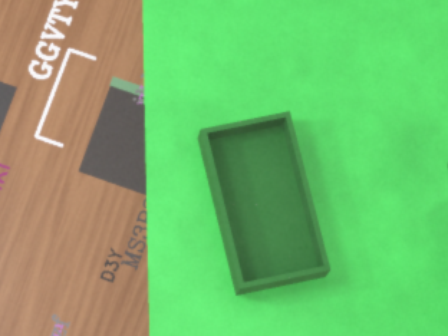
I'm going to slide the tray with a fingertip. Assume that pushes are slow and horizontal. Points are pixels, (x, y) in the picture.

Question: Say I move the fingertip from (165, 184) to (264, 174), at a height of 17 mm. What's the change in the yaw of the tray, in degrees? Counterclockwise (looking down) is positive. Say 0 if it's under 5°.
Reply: -33
